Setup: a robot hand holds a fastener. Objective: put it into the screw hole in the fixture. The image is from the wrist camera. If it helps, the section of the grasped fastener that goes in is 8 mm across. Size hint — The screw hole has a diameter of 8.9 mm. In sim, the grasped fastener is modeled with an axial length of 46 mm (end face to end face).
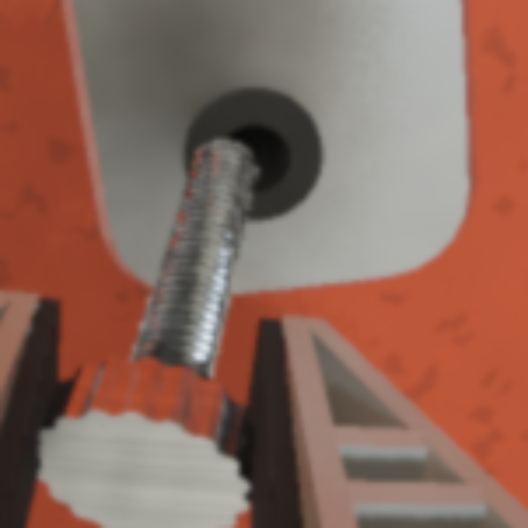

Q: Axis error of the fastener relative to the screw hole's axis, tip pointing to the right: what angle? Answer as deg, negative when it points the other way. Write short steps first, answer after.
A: Tip at (225, 165)
30 mm back along its center line: (176, 349)
If it were straight, that would be at (230, 290)
The difference has a component of 59.4 px to the left
At about 10.6 px/mm, that's 59.4 / 10.6 = 5.6 mm
Its rear end leans asin(5.6 / 30) = 11° that way, so its tip points to the right
So: 11

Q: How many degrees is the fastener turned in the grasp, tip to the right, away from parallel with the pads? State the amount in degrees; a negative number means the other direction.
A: 8

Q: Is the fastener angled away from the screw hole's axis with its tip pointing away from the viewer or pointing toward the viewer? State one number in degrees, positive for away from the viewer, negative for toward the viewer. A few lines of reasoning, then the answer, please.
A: Tip at (225, 165)
30 mm back along its center line: (176, 349)
If it were straight, that would be at (230, 290)
The difference has a component of 62.7 px away from the viewer
At about 8.98 px/mm, that's 62.7 / 8.98 = 7.0 mm
Its rear end leans asin(7.0 / 30) = 13° that way, so its tip points toward the viewer
So: -13

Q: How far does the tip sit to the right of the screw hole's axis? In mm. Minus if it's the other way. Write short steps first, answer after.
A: Tip at (225, 165), screw hole at (253, 159)
Gap along the axis ≈ 1.2 mm
Pushed straight in, it lands at (225, 161)
Its miss has a component of 28.2 px to the left
Scale that way ≈ 8.32 px/mm
Offset = 28.2 / 8.32 = 3.4 mm
So: -3.4
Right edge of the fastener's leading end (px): (257, 166)
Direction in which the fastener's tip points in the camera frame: [0.21, -0.51, 0.83]
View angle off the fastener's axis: 38°
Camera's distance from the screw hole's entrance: 12.3 cm
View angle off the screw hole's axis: 22°
